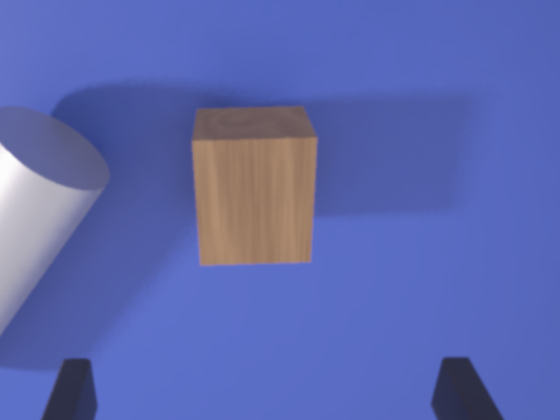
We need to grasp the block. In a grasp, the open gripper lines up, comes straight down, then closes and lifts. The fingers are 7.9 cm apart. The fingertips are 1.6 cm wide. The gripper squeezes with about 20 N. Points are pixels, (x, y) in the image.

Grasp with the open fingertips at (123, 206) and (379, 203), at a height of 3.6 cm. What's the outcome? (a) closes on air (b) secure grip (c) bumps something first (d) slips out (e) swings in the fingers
a
